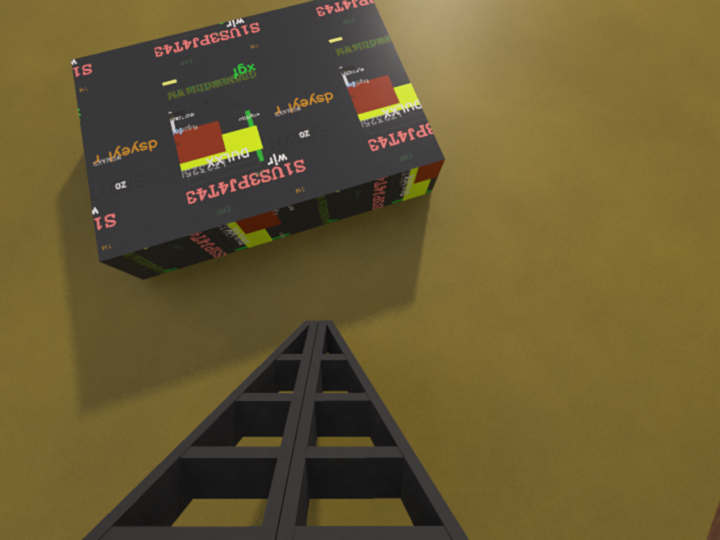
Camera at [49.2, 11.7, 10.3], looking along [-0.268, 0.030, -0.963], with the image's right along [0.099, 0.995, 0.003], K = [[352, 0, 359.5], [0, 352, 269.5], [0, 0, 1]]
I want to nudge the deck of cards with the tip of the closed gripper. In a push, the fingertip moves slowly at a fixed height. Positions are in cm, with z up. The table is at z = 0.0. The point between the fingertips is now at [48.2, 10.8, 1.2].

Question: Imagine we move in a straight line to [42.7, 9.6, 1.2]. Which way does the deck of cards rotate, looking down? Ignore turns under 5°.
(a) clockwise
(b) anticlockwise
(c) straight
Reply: c
